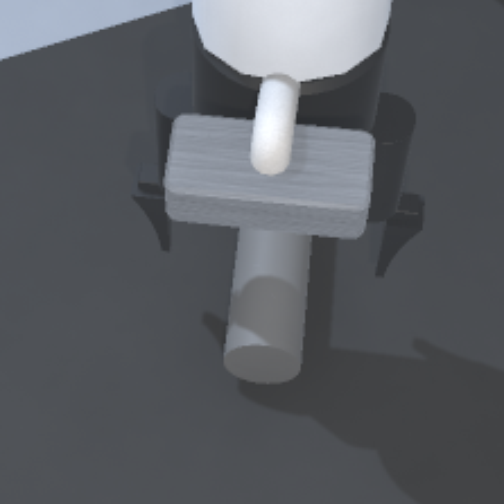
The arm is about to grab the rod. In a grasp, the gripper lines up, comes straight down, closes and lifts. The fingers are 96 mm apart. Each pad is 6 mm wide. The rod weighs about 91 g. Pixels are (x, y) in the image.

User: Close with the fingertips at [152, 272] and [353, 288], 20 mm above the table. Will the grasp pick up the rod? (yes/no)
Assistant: yes
